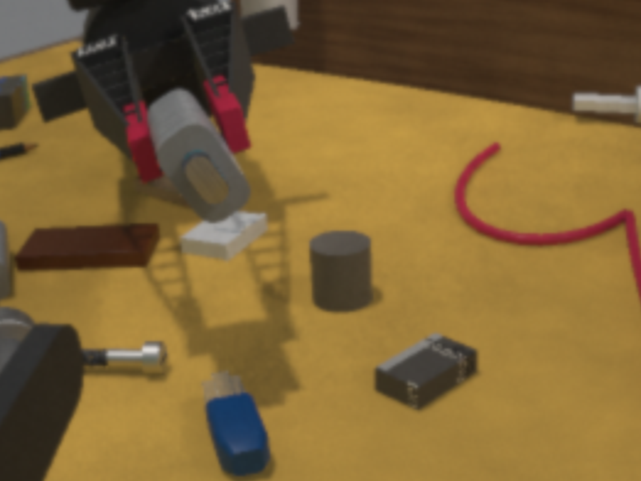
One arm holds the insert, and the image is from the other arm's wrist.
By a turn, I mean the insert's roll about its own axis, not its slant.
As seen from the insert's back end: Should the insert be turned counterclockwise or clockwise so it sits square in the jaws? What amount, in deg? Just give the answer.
19° counterclockwise

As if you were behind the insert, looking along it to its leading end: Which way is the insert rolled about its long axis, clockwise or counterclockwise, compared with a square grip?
Clockwise
